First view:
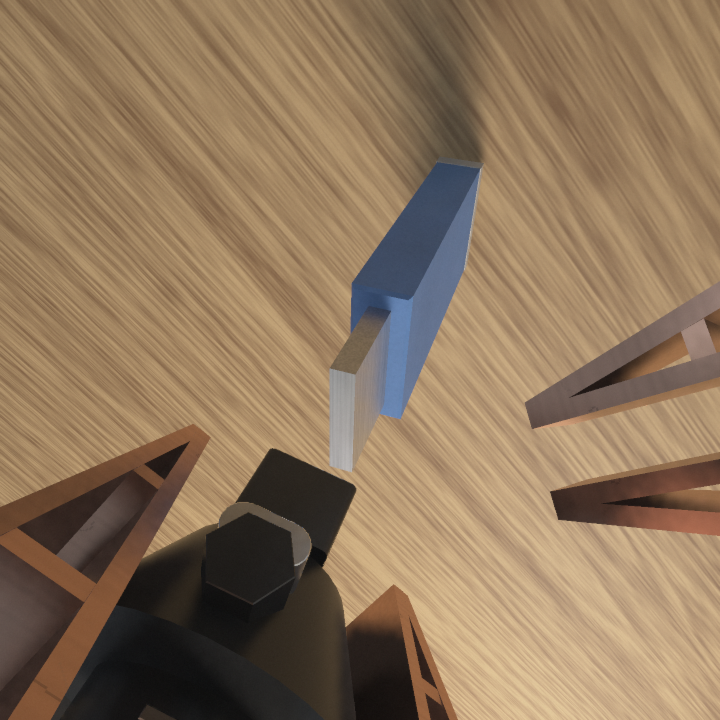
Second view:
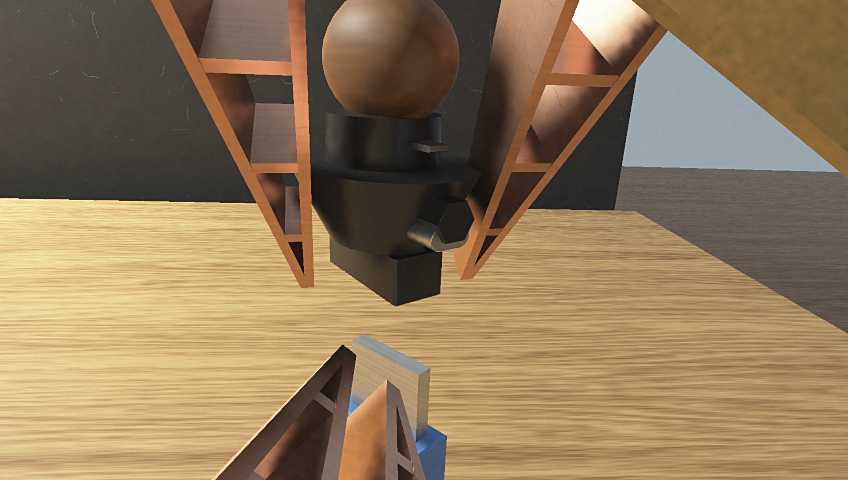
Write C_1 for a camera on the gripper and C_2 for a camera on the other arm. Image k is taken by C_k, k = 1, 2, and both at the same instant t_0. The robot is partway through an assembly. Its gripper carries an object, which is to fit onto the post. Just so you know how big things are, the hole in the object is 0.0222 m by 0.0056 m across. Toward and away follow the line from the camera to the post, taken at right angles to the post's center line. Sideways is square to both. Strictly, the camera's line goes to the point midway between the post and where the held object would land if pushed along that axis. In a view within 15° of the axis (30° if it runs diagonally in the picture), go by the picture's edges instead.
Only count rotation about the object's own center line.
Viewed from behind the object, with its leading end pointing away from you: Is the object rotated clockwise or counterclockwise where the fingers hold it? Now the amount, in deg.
counterclockwise, 24°
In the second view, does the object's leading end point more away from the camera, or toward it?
away
